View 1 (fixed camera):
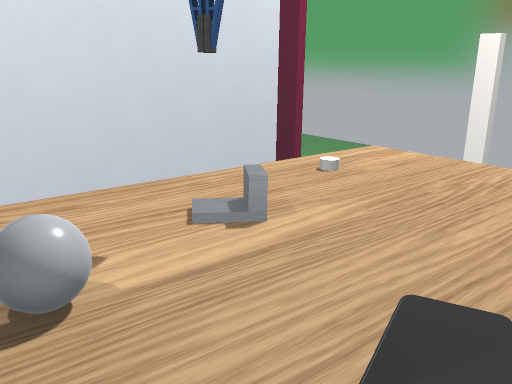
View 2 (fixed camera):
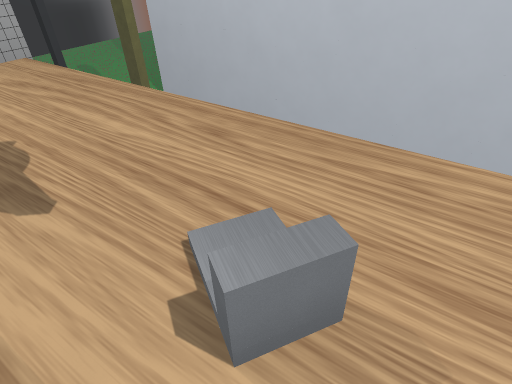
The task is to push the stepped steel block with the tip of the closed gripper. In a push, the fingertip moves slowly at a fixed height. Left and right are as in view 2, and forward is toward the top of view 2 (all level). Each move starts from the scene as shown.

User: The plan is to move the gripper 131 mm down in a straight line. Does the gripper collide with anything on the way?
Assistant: No.

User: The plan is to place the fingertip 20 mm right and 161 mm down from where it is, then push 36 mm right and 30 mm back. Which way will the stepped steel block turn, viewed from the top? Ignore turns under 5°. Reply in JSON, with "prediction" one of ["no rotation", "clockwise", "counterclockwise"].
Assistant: {"prediction": "counterclockwise"}

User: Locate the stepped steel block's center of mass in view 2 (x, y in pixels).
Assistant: (267, 275)

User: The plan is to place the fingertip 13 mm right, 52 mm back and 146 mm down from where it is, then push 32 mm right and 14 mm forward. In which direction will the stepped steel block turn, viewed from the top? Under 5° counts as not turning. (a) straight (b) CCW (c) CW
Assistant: b

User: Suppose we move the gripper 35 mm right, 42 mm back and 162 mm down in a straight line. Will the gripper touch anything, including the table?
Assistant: Yes.

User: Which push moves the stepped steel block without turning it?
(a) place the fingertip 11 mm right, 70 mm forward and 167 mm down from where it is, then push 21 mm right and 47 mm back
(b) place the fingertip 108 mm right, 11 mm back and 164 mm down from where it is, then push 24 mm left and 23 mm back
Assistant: (a)
